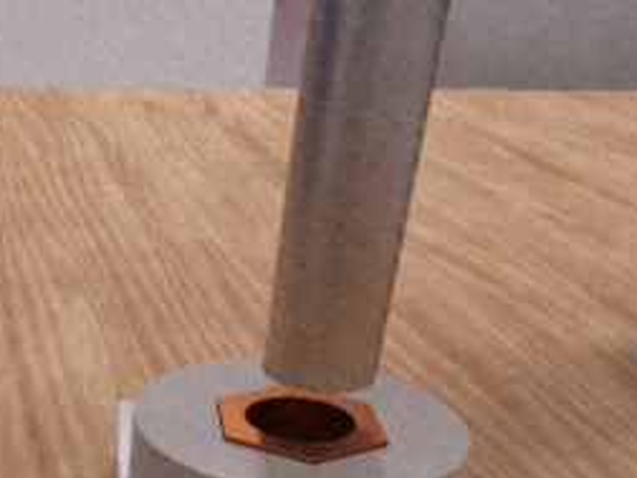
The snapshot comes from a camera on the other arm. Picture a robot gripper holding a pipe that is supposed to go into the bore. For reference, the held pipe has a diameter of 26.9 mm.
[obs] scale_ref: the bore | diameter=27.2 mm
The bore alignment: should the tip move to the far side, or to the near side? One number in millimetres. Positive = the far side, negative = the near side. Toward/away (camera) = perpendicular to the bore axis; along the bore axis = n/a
-3.1
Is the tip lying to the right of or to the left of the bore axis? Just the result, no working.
Right
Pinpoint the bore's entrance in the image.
(299, 418)
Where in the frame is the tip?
(318, 371)
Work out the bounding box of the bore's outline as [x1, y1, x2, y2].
[243, 396, 356, 442]
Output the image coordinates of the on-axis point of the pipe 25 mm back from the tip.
(335, 266)
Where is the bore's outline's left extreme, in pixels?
(244, 411)
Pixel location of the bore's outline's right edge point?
(356, 425)
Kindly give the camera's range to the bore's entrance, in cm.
26.5 cm
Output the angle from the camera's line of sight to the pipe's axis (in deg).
69°
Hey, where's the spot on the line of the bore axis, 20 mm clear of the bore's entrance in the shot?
(312, 339)
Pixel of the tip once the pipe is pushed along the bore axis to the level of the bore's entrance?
(311, 414)
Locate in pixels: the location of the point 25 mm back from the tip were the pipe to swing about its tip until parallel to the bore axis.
(335, 266)
